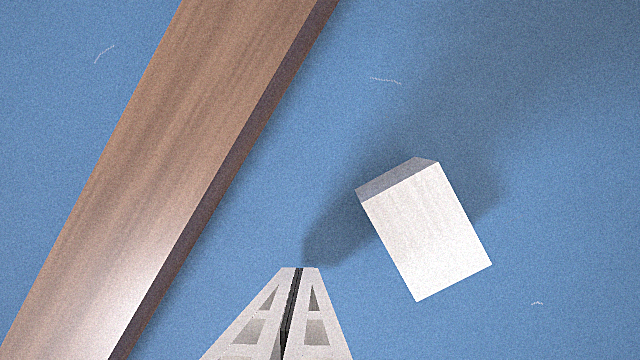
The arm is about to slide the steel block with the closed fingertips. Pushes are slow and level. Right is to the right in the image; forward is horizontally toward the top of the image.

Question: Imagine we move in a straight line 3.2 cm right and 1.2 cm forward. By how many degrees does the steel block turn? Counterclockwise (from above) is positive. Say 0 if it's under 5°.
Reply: 30

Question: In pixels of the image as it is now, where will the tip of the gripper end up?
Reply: (401, 246)

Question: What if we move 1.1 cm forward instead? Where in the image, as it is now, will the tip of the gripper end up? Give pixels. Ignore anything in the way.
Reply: (299, 247)
